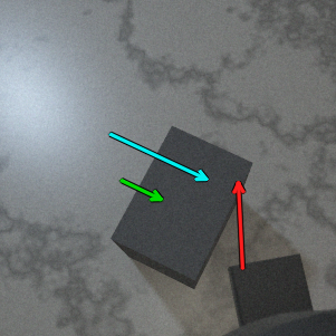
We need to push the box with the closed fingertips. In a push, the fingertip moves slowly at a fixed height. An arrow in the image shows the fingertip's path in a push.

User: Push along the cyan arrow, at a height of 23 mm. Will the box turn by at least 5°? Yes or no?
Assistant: Yes
